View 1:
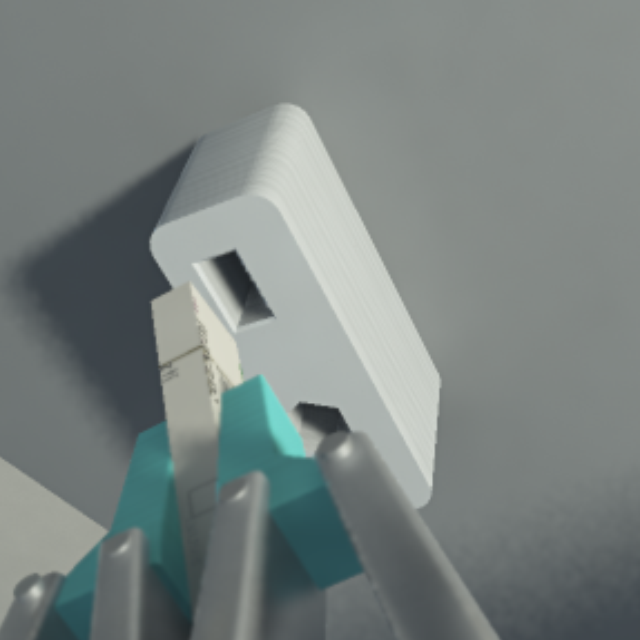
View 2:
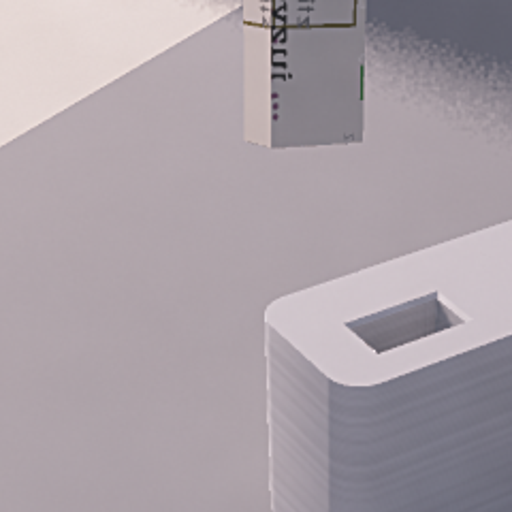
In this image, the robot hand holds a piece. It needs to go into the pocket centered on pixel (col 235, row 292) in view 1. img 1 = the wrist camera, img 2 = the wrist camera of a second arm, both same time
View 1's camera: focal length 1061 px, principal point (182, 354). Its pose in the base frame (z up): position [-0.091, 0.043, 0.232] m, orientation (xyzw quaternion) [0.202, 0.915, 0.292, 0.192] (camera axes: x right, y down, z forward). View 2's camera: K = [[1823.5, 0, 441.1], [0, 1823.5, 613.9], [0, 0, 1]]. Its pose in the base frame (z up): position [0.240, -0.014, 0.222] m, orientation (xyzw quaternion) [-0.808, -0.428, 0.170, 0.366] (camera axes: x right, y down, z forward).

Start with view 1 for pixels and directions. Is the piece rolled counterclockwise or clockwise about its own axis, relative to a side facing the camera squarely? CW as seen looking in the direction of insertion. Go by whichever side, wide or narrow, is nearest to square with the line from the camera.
counterclockwise

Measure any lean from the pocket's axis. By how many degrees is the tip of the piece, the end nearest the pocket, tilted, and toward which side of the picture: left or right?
19.3° to the left

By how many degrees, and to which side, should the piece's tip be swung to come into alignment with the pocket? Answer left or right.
19.3 degrees, right

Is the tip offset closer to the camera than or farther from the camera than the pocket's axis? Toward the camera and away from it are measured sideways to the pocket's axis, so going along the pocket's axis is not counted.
closer

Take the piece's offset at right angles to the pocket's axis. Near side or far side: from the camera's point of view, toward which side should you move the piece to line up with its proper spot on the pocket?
Far side

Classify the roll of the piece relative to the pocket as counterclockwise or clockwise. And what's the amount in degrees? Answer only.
0.3° counterclockwise
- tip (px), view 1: (194, 321)
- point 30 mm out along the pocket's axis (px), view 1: (206, 374)
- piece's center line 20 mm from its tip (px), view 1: (206, 392)
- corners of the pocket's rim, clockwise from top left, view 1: (197, 265), (233, 252), (272, 318), (236, 329)
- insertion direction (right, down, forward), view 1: [0.23, -0.61, 0.76]
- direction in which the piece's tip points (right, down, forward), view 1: [-0.10, -0.65, 0.75]
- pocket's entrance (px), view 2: (408, 321)
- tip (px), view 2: (304, 142)
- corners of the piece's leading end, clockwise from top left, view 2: (244, 141), (335, 135), (362, 142), (270, 148)
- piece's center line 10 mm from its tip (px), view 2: (304, 80)
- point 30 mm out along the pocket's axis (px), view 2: (413, 173)
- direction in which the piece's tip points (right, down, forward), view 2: [-0.04, 0.92, 0.39]
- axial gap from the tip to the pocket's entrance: 37 mm
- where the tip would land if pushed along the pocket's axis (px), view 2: (306, 327)
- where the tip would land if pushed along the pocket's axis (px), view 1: (232, 221)

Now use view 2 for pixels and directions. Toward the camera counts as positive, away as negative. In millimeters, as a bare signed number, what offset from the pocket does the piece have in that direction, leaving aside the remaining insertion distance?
2
